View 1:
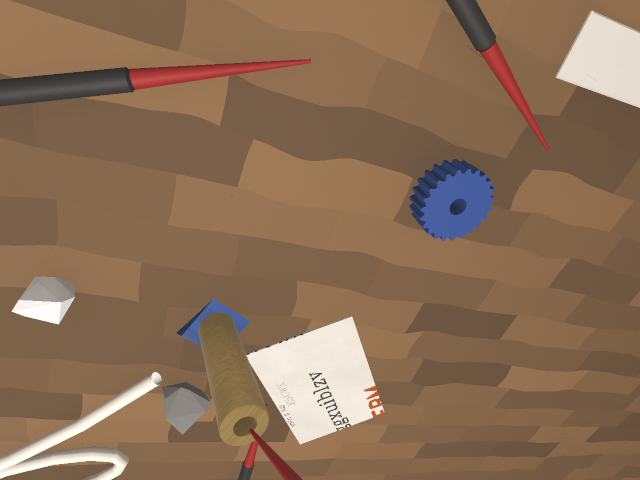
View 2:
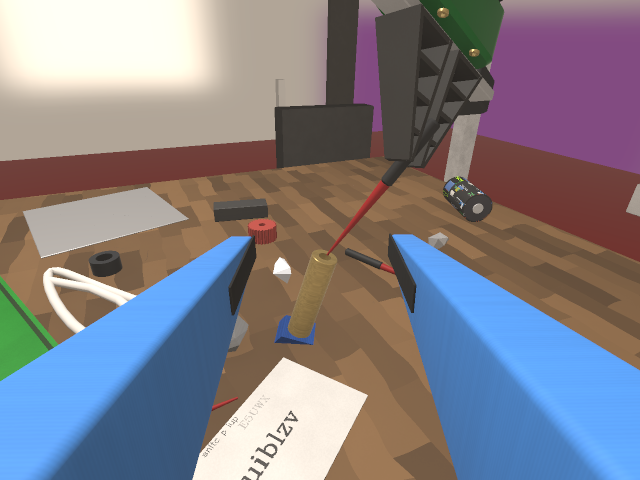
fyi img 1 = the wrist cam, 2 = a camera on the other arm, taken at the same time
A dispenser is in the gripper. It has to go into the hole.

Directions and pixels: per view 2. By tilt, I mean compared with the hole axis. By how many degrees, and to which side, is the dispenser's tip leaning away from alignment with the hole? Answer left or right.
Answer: 18 degrees, left

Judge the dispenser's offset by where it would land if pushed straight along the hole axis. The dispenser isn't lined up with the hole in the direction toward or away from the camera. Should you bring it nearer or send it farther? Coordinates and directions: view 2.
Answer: Farther

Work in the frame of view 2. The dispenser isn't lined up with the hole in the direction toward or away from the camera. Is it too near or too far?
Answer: Too near

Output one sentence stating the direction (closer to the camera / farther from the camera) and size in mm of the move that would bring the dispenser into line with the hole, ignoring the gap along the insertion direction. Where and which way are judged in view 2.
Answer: Move it 0.9 mm farther from the camera.

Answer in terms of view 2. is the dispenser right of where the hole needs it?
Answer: yes

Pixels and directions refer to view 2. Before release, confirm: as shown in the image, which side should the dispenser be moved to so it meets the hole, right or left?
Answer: Left

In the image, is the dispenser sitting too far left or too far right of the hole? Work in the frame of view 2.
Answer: Right
